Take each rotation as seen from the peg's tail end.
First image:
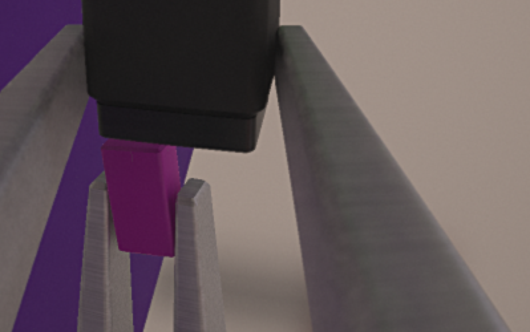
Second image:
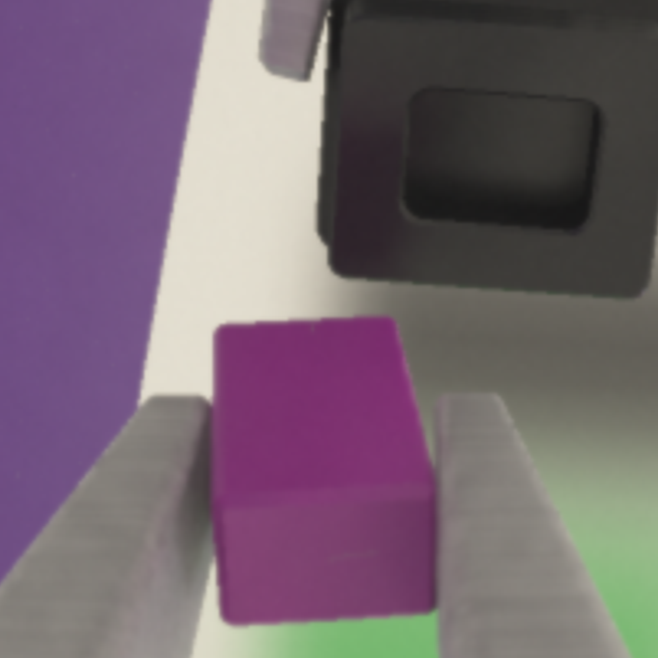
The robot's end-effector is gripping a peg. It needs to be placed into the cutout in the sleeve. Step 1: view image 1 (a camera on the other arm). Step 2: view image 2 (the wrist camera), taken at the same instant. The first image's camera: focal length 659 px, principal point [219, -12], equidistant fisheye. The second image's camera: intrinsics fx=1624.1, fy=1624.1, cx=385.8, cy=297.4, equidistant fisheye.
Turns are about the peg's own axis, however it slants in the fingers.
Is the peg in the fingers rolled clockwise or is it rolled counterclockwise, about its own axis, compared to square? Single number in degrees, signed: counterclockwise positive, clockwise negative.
0
